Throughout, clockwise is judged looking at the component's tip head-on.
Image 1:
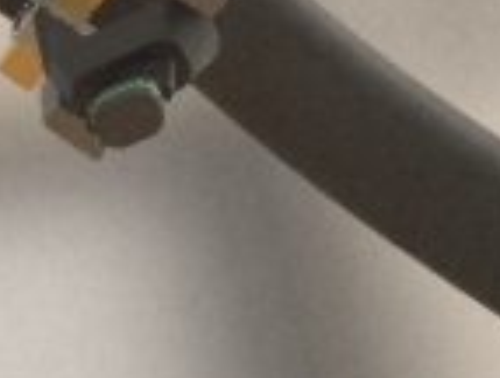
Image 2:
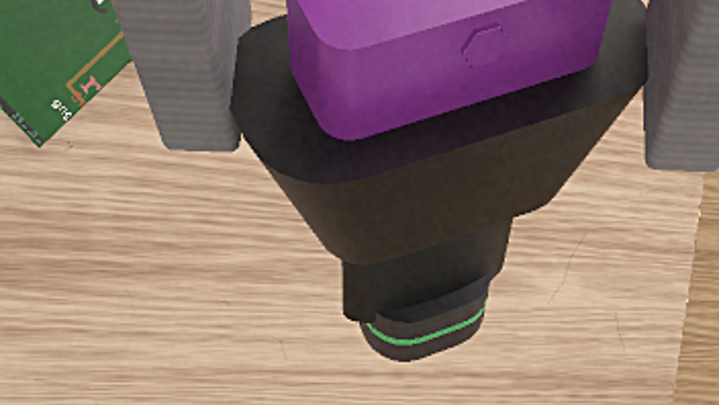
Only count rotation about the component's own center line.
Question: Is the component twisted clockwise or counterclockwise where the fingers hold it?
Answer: clockwise
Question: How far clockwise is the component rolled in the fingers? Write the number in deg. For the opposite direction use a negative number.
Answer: 27
